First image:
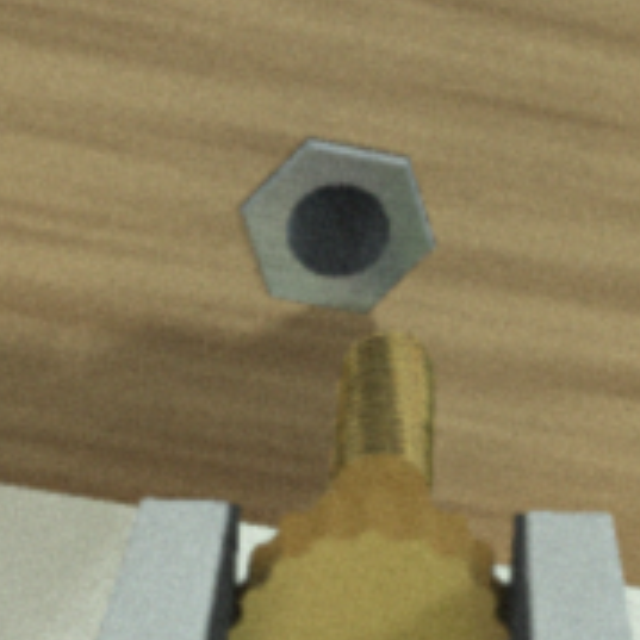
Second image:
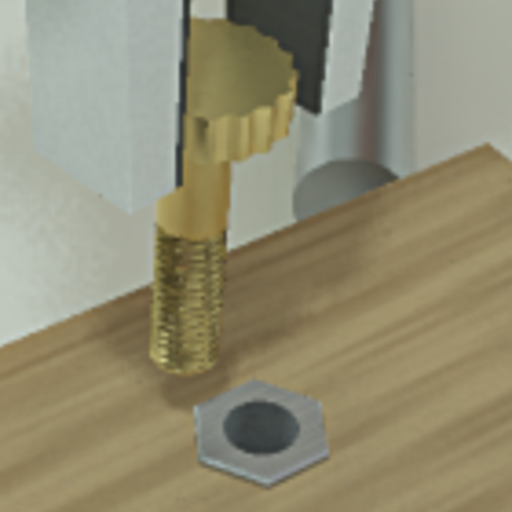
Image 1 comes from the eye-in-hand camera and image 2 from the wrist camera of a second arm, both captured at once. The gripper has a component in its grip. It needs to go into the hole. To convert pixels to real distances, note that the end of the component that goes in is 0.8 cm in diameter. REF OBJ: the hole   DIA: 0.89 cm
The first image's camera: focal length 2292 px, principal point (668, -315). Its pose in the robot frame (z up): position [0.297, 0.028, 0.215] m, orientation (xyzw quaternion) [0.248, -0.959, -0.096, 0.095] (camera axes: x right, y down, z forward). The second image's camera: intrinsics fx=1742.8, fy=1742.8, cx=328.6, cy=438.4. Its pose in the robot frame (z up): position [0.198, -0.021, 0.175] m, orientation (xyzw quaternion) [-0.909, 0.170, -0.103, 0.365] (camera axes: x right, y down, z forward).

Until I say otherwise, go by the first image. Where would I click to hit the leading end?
(387, 371)
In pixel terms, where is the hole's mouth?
(338, 230)
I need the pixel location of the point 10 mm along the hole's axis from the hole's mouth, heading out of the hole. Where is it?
(337, 286)
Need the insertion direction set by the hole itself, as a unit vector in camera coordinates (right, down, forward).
[-0.14, -0.23, 0.96]
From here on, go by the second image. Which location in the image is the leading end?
(184, 353)
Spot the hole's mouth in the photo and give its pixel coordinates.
(261, 427)
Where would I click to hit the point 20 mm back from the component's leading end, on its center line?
(192, 209)
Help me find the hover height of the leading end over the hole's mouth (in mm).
9.2
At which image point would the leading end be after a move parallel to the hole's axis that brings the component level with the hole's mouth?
(184, 411)
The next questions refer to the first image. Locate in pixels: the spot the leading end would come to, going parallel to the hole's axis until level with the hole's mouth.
(386, 316)
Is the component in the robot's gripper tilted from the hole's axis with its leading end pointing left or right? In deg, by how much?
3.0° right
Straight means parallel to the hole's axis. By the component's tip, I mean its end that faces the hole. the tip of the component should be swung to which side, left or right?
left
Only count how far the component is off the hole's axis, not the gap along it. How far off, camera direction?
8.4 mm too far from the camera.
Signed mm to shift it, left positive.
4.0 mm
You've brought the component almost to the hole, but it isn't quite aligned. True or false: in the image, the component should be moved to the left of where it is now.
True
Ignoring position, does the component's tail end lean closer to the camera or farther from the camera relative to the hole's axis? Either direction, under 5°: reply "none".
none
